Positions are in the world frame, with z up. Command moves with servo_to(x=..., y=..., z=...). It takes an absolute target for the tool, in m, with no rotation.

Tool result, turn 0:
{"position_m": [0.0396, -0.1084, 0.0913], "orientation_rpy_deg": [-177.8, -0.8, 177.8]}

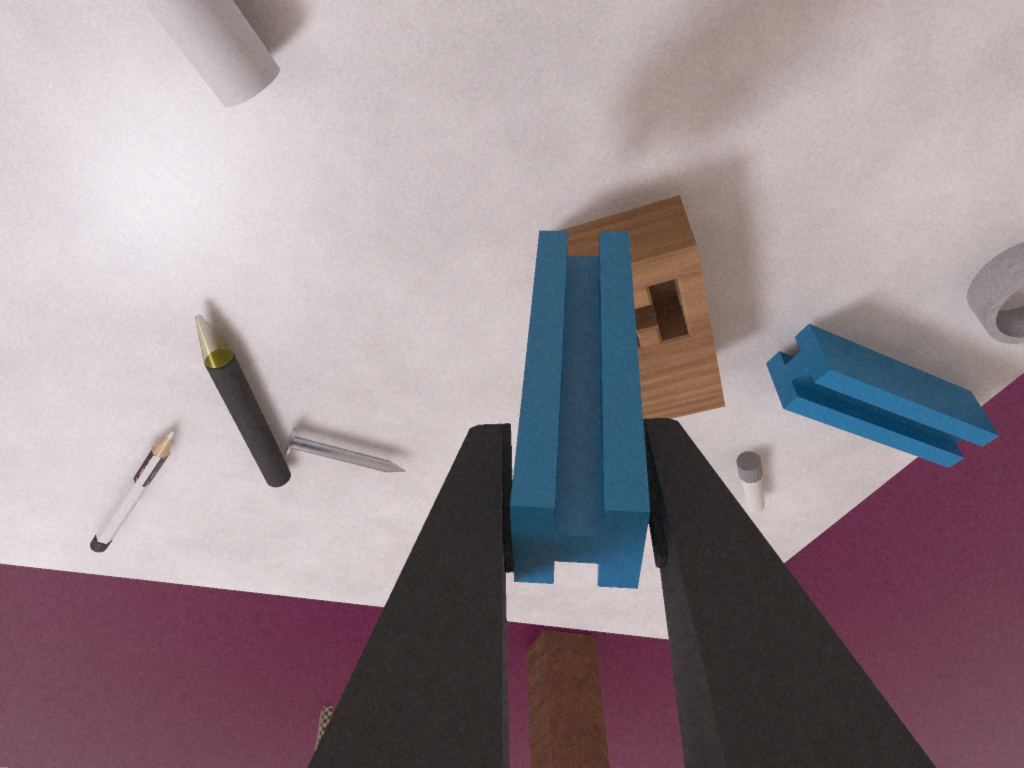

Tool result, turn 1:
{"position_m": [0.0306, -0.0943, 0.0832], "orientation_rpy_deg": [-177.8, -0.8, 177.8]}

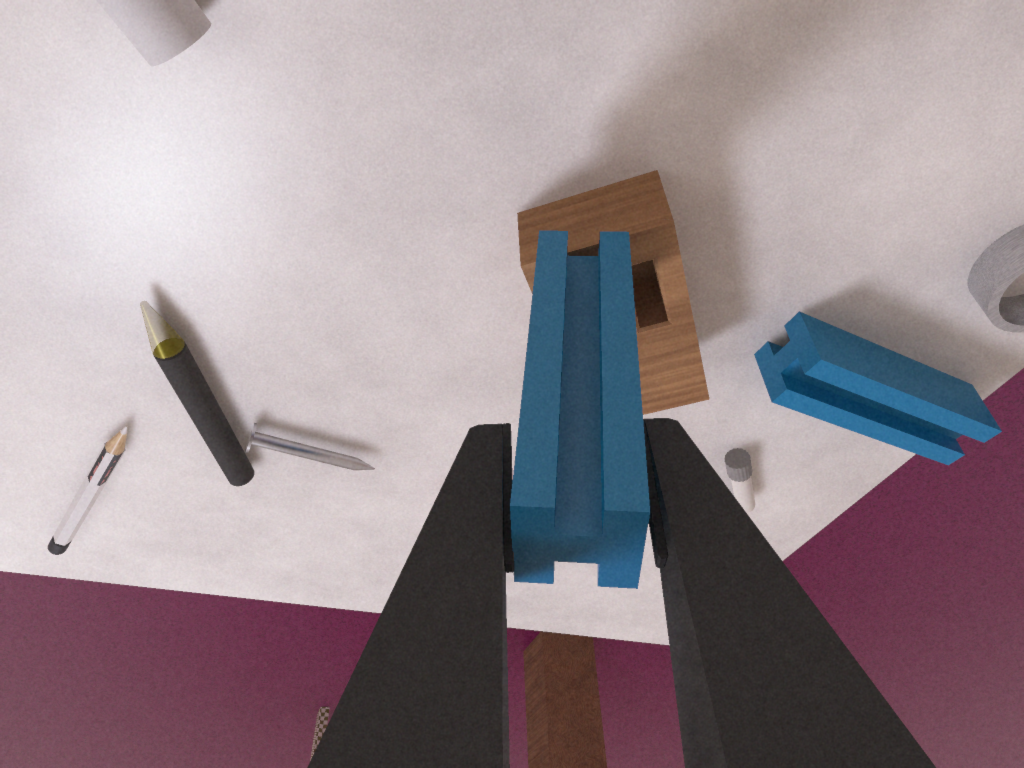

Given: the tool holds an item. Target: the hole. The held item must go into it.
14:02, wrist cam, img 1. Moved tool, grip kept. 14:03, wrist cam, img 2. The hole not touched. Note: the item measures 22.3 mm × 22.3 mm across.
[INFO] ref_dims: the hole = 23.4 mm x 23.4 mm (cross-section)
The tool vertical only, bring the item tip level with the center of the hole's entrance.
servo_to(x=0.0306, y=-0.0943, z=0.0808)
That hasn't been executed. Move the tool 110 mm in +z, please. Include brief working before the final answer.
Now at [0.0306, -0.0943, 0.0832]
Move by [0.0000, 0.0000, 0.1100]
x: 0.0306 + 0.0000 = 0.0306
y: -0.0943 + 0.0000 = -0.0943
z: 0.0832 + 0.1100 = 0.1932
Answer: servo_to(x=0.0306, y=-0.0943, z=0.1932)
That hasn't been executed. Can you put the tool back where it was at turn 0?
servo_to(x=0.0396, y=-0.1084, z=0.0913)
